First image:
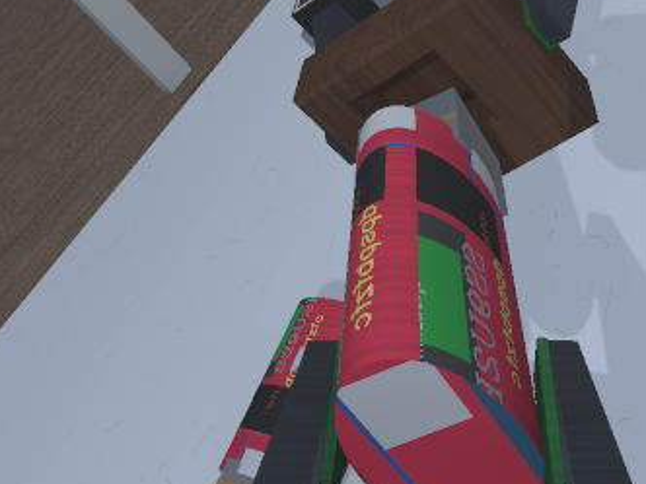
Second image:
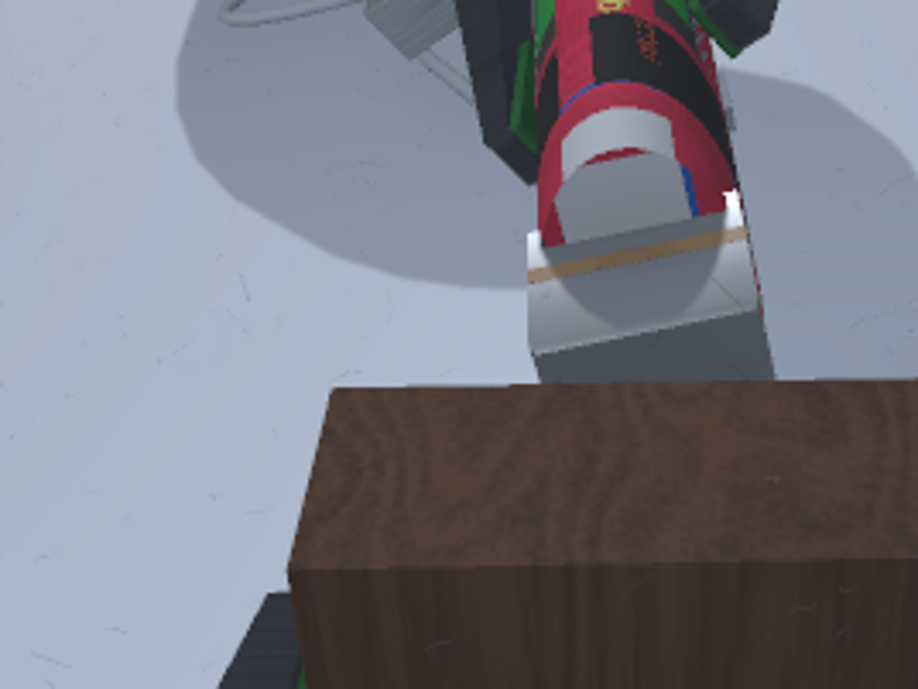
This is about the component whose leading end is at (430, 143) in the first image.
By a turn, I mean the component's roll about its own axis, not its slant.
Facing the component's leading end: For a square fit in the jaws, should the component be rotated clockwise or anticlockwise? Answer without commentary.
anticlockwise
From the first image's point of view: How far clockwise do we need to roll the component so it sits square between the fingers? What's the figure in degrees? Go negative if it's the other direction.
27
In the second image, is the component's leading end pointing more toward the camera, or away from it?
toward
